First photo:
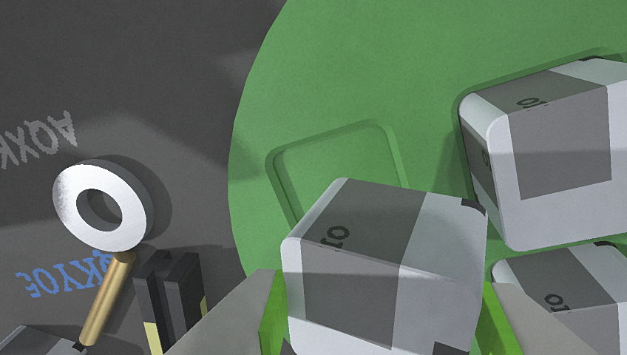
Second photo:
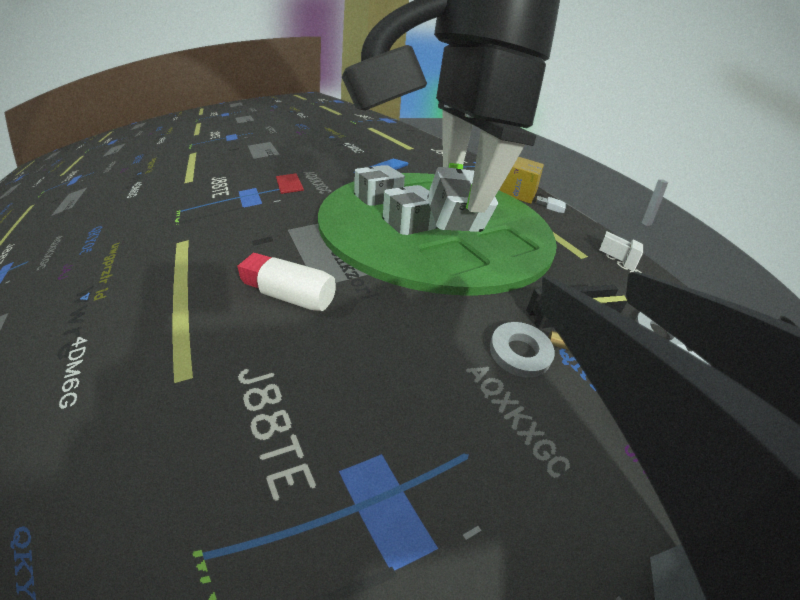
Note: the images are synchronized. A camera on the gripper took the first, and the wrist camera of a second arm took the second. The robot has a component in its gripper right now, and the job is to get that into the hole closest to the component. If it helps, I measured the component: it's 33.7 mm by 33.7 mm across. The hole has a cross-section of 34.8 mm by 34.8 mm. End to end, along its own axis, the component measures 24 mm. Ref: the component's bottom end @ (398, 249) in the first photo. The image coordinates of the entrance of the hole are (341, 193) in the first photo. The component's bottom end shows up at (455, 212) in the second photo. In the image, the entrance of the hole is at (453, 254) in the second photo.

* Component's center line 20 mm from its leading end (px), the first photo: (373, 311)
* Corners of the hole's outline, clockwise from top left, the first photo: (266, 157), (382, 121), (413, 228), (306, 252)
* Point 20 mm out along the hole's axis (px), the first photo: (336, 229)
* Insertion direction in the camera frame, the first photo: [0.14, -0.41, 0.90]
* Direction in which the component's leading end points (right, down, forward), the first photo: [0.43, -0.45, 0.78]
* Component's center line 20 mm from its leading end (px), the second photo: (465, 190)
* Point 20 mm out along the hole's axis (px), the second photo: (458, 228)
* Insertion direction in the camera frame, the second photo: [-0.07, 0.77, 0.64]
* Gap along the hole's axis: 0.0235 m
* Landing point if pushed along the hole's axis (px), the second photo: (449, 242)
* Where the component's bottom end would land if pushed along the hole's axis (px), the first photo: (391, 202)
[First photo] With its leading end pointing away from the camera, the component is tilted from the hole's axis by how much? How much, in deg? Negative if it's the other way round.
-4
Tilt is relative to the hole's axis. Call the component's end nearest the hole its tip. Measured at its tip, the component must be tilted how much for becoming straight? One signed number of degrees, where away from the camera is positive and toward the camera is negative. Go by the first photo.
+4°
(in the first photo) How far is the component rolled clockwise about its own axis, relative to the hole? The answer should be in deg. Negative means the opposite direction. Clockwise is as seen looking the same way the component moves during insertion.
19
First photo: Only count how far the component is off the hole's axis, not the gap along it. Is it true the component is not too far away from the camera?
No
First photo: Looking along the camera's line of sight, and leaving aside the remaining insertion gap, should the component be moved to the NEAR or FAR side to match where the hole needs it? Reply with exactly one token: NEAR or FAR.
NEAR
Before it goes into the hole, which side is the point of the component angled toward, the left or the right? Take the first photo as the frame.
It's angled toward the right.
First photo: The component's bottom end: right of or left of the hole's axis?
Right
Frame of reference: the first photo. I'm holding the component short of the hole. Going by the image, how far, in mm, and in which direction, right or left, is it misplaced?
14.6 mm, right
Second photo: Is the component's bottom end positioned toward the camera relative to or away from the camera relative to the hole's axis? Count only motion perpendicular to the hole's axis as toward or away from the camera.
Away
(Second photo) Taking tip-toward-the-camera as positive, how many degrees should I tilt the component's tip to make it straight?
15 degrees
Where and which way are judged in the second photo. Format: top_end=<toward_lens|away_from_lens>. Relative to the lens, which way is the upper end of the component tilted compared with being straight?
top_end=toward_lens
